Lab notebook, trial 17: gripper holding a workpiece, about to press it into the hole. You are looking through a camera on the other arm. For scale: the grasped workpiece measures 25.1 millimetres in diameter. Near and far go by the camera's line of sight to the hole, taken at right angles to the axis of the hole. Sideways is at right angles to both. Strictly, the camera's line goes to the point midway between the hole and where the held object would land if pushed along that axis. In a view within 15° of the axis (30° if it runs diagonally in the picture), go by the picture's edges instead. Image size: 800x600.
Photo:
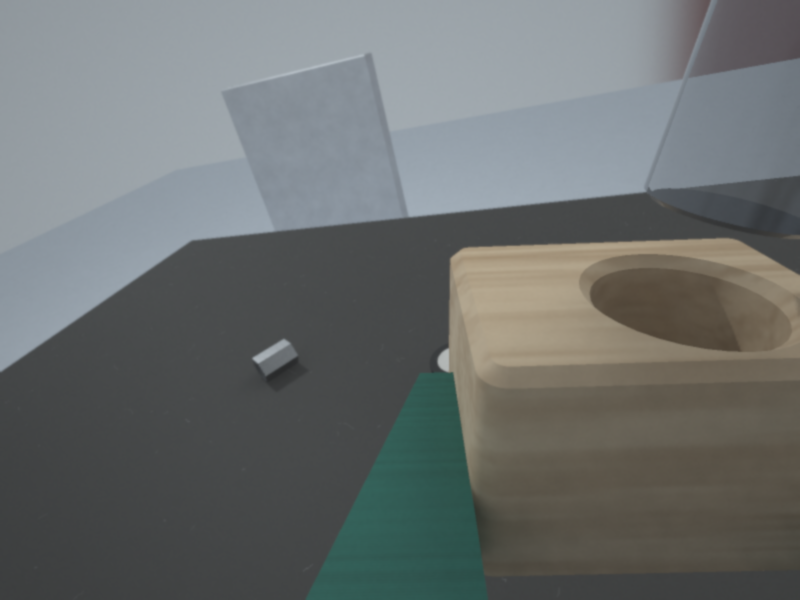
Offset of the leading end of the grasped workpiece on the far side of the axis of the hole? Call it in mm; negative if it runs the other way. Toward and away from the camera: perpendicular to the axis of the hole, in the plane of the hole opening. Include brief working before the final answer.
Leading end at (728, 210), hole at (685, 293)
Gap along the axis ≈ 12.7 mm
Pushed straight in, it lands at (705, 284)
Its miss has a component of 13.3 px to the far side
Scale that way ≈ 2.52 px/mm
Offset = 13.3 / 2.52 = 5.3 mm
Answer: 5.3
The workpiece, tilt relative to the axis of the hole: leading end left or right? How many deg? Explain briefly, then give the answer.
Leading end at (728, 210)
10 mm back along its center line: (760, 143)
If it were straight, that would be at (749, 142)
The difference has a component of 10.6 px right
At about 8.52 px/mm, that's 10.6 / 8.52 = 1.2 mm
Its rear end leans asin(1.2 / 10) = 7° that way, so its leading end points left
Answer: 7° left
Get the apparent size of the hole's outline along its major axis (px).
209
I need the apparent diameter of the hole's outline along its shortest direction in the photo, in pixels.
76
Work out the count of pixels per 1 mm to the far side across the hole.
2.6
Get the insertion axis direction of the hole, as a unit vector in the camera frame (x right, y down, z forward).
[0.04, 0.88, 0.48]
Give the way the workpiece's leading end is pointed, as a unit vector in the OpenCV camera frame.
[-0.10, 0.86, 0.49]
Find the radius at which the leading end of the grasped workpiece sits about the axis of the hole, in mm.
5.8
